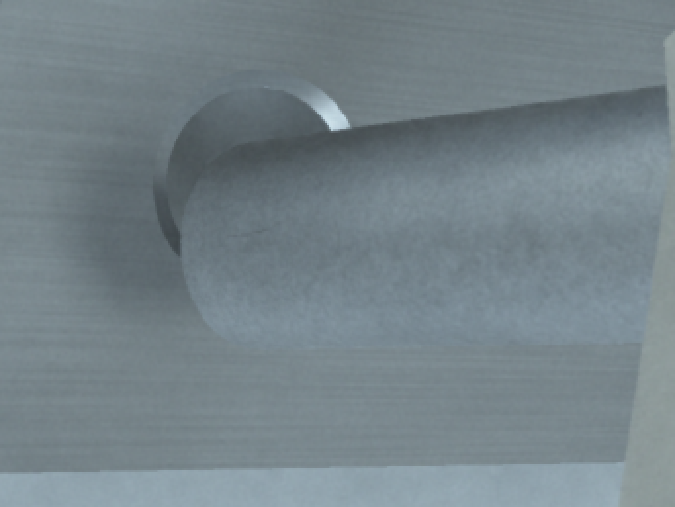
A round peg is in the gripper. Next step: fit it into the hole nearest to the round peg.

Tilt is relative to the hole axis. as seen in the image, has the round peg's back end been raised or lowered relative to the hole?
it's been raised.
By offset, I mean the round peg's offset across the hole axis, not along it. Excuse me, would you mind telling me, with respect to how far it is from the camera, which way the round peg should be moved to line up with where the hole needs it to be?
Farther from the camera
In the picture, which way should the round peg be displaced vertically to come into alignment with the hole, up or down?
Up
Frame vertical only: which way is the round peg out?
Toward the bottom
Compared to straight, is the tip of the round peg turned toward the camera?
Yes
